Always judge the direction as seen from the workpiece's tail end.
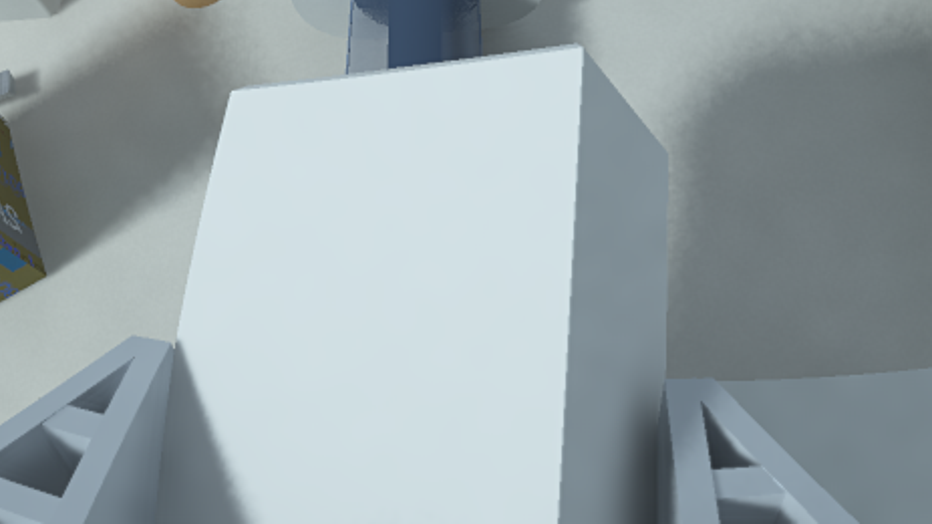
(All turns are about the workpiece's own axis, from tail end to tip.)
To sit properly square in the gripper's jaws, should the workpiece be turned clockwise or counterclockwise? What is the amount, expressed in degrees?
23 degrees clockwise

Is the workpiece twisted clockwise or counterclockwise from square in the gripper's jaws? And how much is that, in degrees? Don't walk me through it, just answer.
23 degrees counterclockwise

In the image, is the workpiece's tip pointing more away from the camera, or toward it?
away
